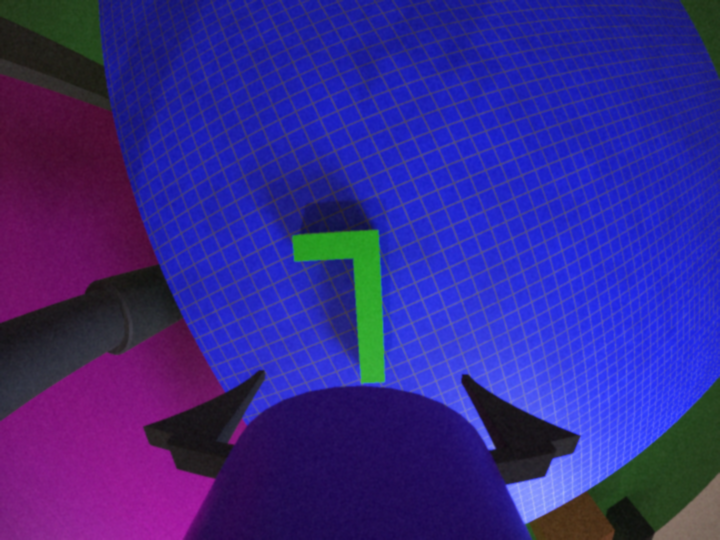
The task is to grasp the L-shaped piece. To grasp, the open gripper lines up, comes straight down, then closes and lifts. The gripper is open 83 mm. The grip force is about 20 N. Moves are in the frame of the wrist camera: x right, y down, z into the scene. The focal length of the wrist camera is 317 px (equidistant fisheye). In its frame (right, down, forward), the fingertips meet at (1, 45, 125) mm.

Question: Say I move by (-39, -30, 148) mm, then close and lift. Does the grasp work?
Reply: No.
